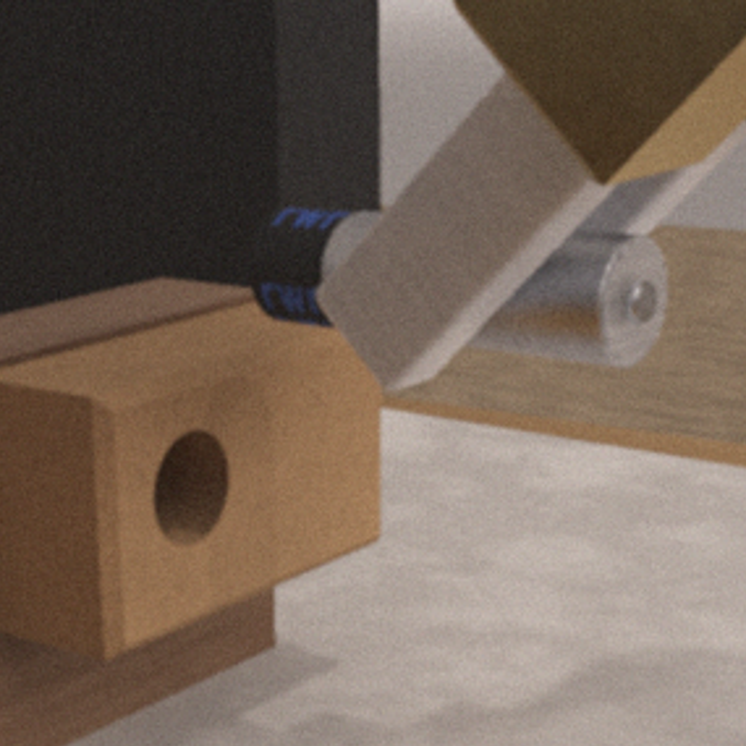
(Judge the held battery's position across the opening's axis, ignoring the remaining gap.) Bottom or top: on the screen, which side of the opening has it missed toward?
top
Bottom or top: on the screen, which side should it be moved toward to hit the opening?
bottom
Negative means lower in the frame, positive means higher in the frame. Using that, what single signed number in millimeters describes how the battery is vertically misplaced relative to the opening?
+29.7 mm
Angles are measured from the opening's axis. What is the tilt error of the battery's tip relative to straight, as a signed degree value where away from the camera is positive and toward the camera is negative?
+3°
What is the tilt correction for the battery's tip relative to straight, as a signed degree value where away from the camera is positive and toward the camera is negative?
-3°
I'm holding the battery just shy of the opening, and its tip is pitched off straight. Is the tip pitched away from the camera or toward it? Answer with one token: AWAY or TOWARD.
AWAY
